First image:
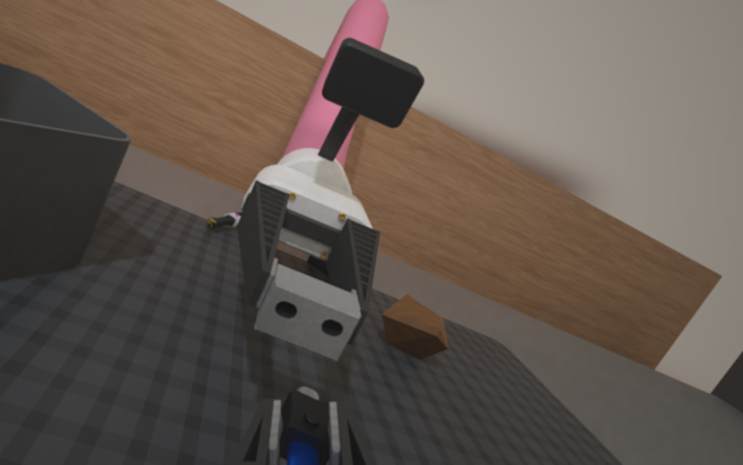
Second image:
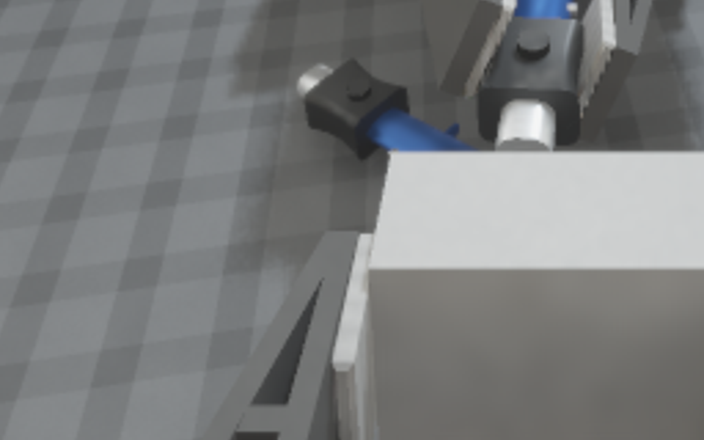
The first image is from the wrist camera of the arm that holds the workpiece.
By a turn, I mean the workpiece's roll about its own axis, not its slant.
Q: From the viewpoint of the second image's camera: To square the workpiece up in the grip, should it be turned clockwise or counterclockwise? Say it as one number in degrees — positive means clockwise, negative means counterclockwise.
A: 23
